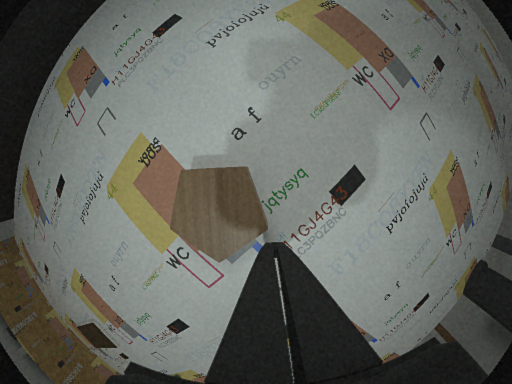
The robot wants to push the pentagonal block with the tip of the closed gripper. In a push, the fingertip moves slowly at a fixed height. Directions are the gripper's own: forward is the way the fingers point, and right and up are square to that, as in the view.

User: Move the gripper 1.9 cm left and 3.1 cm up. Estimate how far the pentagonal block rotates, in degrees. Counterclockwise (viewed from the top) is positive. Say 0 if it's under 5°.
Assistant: 19
